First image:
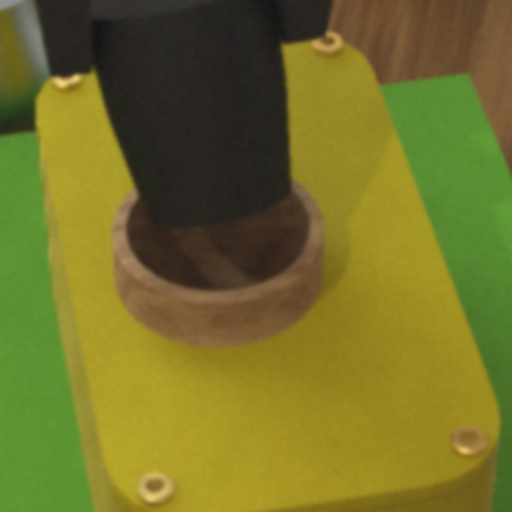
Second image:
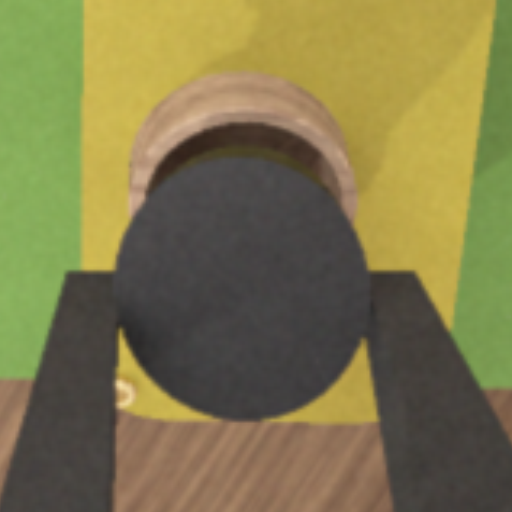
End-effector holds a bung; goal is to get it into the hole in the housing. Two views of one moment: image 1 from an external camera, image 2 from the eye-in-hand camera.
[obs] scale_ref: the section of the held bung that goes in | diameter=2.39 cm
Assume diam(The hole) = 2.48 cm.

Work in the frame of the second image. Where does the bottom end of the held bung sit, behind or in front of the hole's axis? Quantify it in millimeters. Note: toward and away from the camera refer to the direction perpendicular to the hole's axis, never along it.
0 mm
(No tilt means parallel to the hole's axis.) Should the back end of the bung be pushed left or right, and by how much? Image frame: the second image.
Right, 3°
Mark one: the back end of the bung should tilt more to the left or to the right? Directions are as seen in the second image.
right
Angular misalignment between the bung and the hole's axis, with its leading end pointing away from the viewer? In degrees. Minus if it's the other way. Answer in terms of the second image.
27
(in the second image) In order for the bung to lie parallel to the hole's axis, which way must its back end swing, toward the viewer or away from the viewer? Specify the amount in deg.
Away, 27°
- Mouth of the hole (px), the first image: [217, 226]
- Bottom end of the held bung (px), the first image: [219, 201]
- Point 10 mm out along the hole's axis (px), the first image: [216, 170]
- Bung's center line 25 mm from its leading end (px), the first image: [180, 19]
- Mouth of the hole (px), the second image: [243, 207]
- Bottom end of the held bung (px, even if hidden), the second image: [247, 230]
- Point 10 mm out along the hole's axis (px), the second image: [248, 259]
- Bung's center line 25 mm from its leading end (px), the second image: [241, 278]
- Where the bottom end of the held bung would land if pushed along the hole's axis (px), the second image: [244, 207]
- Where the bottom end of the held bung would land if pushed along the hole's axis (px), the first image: [219, 226]
